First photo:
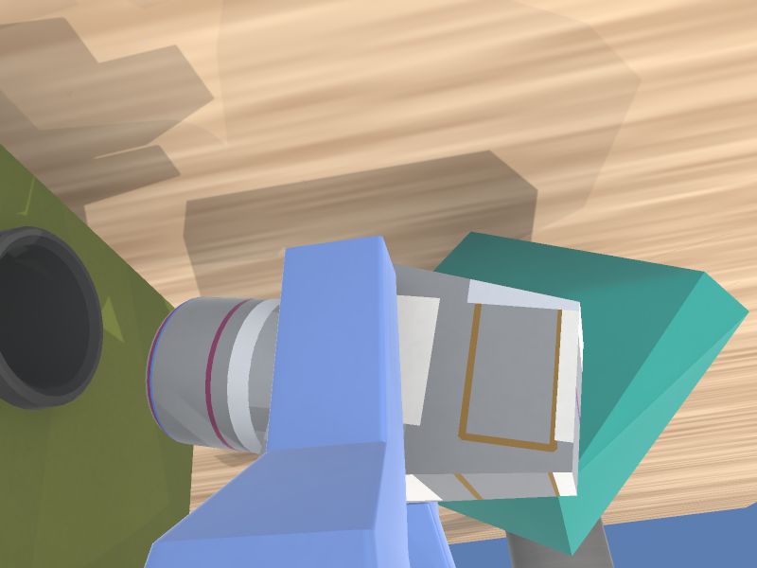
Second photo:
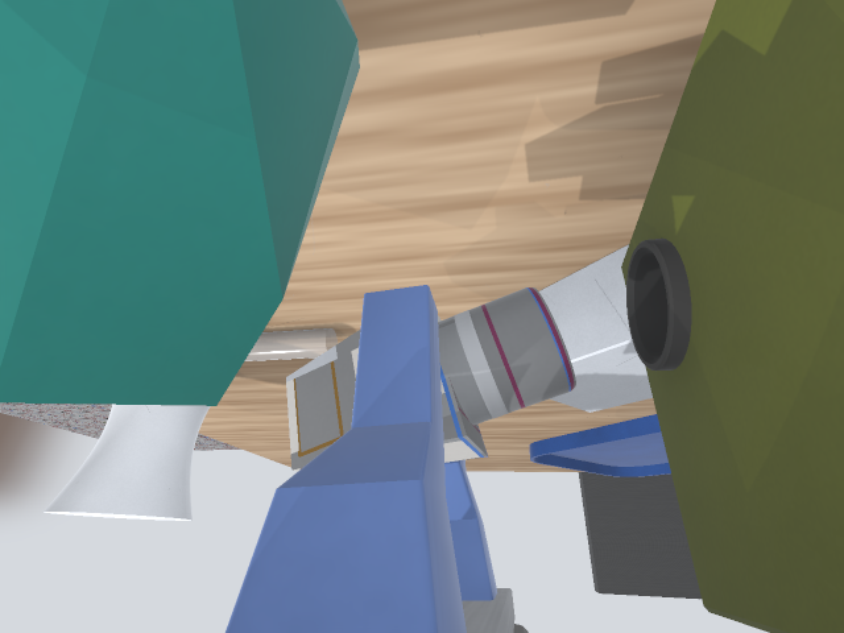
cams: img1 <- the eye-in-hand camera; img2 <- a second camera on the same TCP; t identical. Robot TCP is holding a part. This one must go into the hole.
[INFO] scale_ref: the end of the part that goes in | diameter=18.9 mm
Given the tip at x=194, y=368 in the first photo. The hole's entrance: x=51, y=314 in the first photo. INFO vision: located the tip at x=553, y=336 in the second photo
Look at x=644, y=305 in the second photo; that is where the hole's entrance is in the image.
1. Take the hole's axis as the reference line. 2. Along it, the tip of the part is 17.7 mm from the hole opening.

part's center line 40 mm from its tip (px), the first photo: x=500, y=393
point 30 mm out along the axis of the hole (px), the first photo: x=266, y=274
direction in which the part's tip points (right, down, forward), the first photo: [-0.93, -0.02, 0.36]
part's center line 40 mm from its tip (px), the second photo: x=343, y=414
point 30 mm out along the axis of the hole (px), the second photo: x=482, y=316
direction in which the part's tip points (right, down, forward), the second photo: [0.92, -0.36, -0.14]
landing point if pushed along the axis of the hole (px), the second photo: x=666, y=330
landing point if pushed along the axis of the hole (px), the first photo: x=70, y=390
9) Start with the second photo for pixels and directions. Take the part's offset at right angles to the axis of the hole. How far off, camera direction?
9 mm too close to the camera.
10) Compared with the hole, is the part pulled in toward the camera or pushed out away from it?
Pulled in
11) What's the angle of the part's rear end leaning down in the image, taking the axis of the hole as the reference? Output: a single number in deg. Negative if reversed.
17.5
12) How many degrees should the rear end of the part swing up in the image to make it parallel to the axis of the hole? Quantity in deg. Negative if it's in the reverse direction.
17.5
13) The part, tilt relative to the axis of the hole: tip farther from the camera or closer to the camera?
farther
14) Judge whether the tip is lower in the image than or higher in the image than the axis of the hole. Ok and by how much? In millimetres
lower, 4 mm
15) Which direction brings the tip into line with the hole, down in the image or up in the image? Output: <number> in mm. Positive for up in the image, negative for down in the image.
4
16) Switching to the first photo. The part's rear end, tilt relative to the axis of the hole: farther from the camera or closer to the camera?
closer
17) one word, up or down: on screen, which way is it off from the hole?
down
